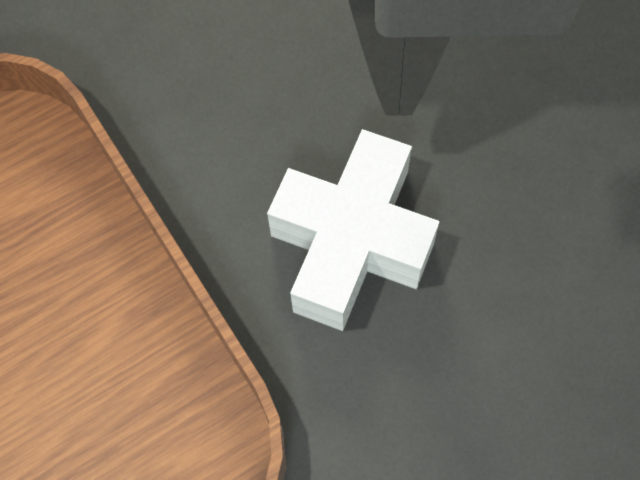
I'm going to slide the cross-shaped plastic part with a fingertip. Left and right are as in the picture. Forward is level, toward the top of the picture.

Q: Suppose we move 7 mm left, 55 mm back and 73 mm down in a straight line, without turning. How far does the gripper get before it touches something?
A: About 34 mm
